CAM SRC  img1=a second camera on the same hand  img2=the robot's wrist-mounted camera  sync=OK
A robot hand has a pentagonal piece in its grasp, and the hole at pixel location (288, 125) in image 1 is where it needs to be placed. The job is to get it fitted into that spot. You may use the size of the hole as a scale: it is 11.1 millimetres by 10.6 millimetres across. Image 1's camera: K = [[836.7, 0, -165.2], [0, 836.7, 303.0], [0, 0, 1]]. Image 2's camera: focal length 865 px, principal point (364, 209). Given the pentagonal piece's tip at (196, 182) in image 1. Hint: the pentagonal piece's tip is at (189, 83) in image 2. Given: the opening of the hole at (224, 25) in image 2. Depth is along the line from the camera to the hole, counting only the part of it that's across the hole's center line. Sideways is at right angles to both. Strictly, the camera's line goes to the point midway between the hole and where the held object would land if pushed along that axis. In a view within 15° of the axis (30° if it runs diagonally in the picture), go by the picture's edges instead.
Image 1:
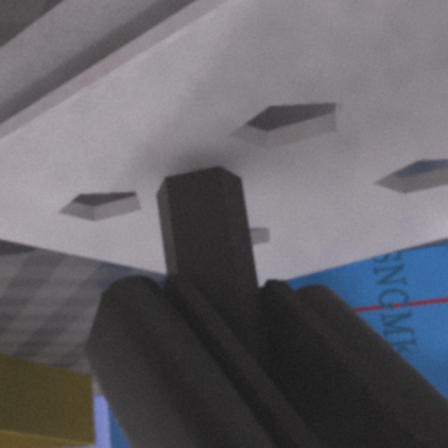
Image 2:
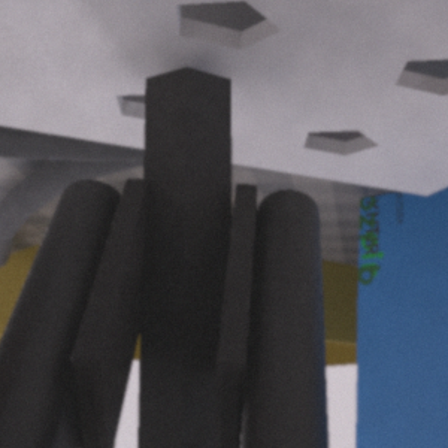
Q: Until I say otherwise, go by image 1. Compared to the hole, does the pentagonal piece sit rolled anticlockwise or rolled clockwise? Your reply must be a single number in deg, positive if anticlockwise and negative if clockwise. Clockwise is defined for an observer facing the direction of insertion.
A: 21
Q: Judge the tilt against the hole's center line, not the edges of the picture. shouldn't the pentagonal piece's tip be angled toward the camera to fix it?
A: no
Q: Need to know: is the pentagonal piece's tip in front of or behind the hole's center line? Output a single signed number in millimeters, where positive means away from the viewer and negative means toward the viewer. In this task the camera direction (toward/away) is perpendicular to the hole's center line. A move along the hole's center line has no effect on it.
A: 6.9
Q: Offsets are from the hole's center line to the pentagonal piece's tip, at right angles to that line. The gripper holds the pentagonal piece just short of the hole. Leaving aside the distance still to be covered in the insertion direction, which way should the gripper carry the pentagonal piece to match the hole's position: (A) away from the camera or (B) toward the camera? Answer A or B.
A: B
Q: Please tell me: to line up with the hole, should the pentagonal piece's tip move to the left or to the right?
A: Right
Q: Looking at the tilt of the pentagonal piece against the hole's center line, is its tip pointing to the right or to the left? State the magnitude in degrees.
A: 2 deg left
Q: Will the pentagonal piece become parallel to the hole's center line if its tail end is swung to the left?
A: Yes
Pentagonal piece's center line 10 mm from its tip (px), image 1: (208, 264)
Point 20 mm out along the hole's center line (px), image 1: (313, 308)
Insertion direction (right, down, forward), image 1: [0.02, -0.97, 0.26]
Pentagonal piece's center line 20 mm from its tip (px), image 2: (188, 257)
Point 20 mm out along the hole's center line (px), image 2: (213, 214)
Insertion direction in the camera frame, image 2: [0.02, -0.97, 0.26]
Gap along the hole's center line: 2.0 mm
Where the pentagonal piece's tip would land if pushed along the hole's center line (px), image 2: (191, 67)
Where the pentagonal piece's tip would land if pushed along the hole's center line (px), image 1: (194, 166)
